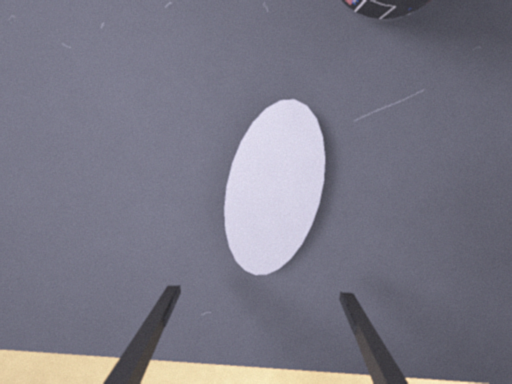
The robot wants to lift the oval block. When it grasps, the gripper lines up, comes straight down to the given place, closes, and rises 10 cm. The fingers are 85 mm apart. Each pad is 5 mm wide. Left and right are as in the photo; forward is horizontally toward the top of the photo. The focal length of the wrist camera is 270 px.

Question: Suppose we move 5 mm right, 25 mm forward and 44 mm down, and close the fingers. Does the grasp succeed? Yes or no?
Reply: Yes
